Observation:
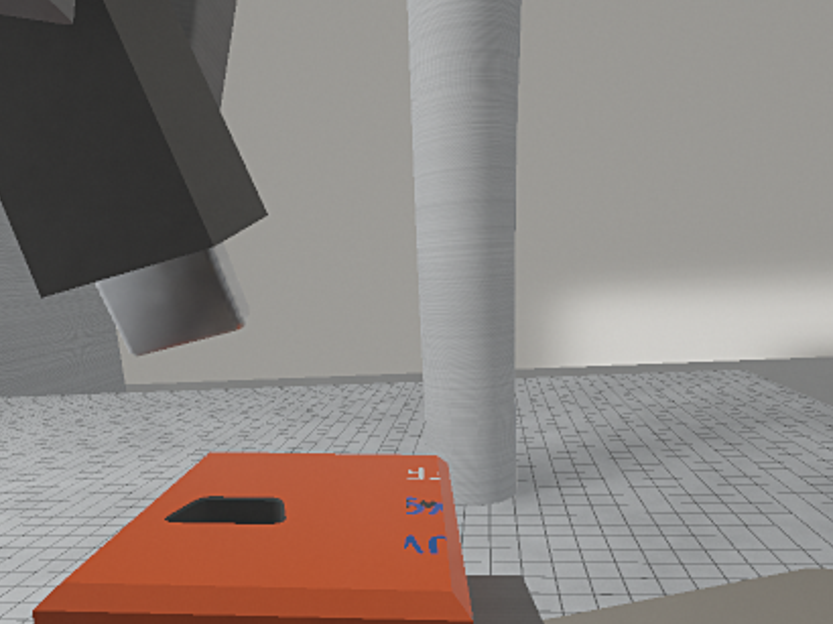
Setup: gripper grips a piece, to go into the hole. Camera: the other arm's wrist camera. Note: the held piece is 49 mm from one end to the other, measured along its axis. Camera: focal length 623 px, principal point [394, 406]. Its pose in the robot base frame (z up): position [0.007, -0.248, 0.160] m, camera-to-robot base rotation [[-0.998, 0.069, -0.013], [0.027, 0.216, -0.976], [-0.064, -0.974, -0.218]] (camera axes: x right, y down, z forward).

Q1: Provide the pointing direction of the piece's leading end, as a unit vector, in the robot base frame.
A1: [-0.23, -0.19, -0.95]
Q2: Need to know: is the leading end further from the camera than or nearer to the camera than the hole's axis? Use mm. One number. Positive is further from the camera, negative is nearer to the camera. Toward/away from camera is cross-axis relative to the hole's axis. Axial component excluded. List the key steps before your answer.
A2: Leading end at [199, 332], hole at [232, 509]
Gap along the axis ≈ 19.8 mm
Pushed straight in, it lands at [212, 537]
Its miss has a component of 25.5 px nearer to the camera
Scale that way ≈ 3.72 px/mm
Offset = 25.5 / 3.72 = 6.9 mm
Answer: -6.9
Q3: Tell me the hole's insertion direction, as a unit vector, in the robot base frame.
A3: [0.07, 0.00, -1.00]
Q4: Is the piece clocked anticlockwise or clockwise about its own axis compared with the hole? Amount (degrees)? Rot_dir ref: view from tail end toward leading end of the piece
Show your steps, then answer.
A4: Across its leading end, its midline runs from [148, 345] to [252, 318]
Matched to the hole, that would run from [146, 347] to [253, 316]
So it's rolled about 6° clockwise
Answer: 6° clockwise
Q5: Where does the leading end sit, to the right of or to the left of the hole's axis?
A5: left
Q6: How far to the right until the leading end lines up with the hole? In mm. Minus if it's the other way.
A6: +2.2
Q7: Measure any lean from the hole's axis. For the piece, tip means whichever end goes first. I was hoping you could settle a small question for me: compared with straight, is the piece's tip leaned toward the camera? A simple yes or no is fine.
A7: No
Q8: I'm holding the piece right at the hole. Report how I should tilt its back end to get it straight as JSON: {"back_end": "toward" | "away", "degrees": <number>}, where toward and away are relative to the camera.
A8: {"back_end": "away", "degrees": 7}
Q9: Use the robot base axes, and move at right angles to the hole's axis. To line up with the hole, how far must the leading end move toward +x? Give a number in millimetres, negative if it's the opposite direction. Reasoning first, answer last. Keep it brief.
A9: Move to the right ≈ 2.2 mm, along [-0.96, -0.25, -0.07]
Move further from the camera ≈ 6.9 mm, along [0.25, -0.97, 0.01]
x: 2.2 × -0.96 + 6.9 × 0.25 = -0.4 mm
Answer: -0.4
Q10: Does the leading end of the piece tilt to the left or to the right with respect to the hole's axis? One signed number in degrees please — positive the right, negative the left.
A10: +19
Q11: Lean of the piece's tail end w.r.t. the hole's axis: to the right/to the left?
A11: left
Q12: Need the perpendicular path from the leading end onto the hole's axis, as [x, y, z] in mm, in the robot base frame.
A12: [-0.3, -7.2, 0.0]
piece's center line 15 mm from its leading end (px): [123, 160]
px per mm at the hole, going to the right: 9.6
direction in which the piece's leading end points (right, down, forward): [0.28, 0.87, 0.40]
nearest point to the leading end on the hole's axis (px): [222, 325]
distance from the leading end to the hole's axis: 7.2 mm
